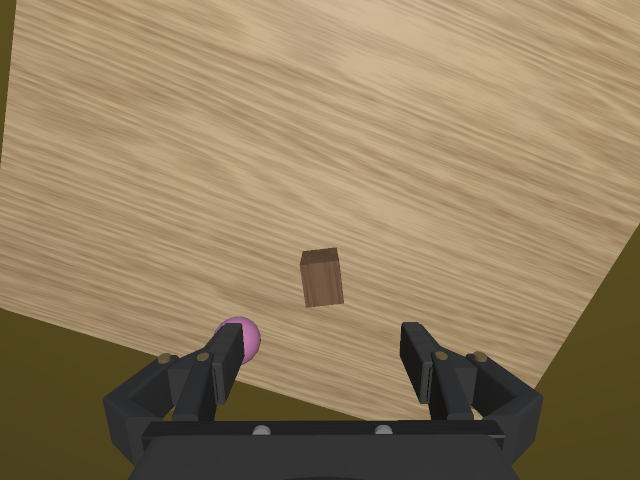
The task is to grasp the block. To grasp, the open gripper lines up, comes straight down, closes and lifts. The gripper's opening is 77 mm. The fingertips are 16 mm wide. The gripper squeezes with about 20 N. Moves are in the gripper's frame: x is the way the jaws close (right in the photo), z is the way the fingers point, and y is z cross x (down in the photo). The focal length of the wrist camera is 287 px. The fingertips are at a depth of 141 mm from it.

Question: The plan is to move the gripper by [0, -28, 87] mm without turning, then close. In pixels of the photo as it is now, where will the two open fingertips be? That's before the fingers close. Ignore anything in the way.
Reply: [270, 242] and [371, 241]

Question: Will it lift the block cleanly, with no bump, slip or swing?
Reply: No.
